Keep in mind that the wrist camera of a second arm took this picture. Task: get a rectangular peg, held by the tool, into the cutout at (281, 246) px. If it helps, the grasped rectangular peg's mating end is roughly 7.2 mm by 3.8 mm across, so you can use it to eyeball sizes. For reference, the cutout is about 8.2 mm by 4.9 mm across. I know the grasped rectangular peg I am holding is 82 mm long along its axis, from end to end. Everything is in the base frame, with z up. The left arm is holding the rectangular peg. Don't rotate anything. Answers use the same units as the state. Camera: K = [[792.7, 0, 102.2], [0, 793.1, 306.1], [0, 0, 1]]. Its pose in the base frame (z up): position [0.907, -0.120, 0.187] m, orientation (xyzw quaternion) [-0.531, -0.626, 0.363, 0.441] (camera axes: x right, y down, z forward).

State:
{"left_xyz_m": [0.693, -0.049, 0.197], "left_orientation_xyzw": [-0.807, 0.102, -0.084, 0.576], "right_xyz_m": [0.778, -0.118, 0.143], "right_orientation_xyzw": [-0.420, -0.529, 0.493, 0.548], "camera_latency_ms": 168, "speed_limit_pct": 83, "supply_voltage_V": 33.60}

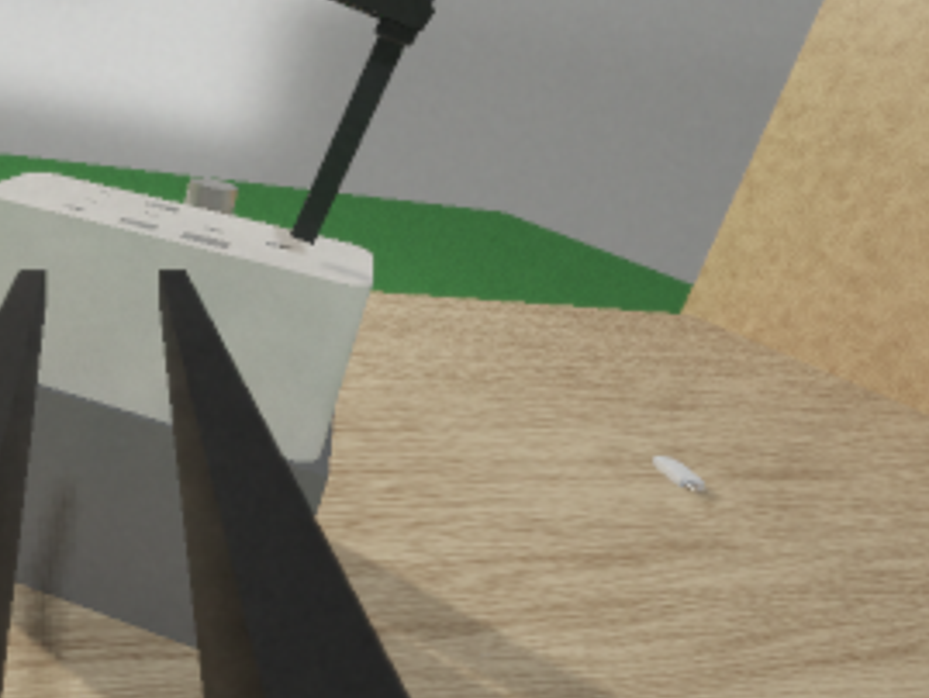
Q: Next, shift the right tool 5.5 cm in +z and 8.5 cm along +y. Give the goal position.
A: [0.778, -0.033, 0.198]
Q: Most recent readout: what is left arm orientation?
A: [-0.807, 0.102, -0.084, 0.576]
